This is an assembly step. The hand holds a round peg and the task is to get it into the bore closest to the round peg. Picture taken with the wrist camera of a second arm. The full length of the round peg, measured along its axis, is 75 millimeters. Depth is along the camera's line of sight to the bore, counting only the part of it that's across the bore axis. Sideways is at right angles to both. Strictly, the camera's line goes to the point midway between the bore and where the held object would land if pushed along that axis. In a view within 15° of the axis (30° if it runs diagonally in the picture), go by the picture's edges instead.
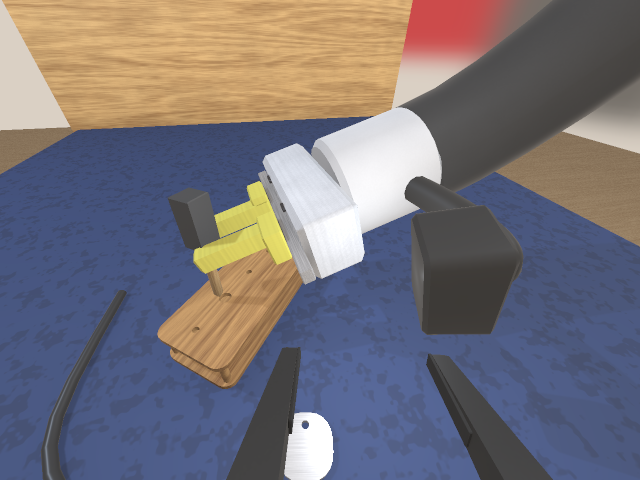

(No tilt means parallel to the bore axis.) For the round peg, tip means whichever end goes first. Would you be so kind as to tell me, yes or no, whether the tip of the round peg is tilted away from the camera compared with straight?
No
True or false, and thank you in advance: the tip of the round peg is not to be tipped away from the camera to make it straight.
False
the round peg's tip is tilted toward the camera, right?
yes
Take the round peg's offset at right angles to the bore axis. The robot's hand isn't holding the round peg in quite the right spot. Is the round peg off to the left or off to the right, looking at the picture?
It's off to the left.
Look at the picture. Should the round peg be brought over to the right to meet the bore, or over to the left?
right
